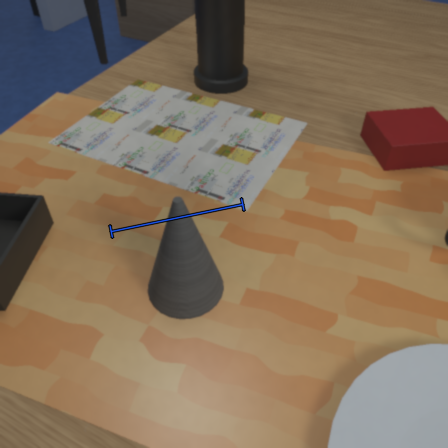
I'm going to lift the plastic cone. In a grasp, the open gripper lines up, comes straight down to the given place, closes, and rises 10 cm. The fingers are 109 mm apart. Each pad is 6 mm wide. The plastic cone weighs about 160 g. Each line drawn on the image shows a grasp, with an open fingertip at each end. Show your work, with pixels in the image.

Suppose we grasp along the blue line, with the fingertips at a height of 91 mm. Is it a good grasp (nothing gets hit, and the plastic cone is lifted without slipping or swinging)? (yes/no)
Open fingertips: [111, 231] and [242, 204]
Way in: clear.
The fingers overlap it by 20 mm from their tips.
Width at the pads: 18 mm
Once gripped, the pads press on it about 15° from head-on.
Weight: about 160 g
Center of mass: [183, 265], 1 mm horizontally from the middle of where it's gripped
The pads can hold that.
Answer: yes
